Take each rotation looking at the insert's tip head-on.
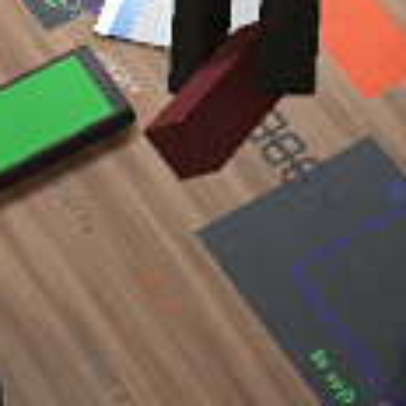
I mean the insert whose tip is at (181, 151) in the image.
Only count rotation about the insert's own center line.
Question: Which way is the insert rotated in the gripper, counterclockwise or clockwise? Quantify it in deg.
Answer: Counterclockwise, 13°
